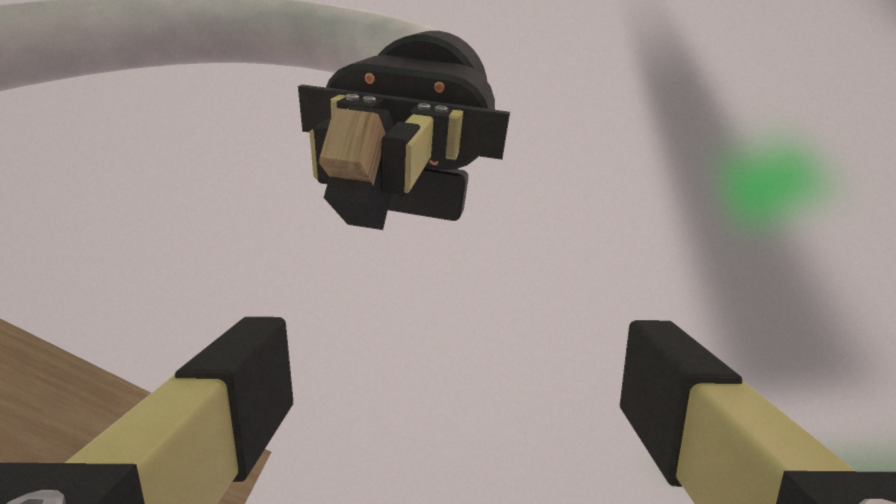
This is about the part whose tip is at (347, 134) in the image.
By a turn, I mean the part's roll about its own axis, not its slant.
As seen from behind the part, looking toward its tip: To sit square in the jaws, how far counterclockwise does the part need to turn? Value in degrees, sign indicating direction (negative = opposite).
0.0
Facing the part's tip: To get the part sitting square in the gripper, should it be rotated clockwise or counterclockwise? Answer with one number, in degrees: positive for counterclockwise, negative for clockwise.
0.0
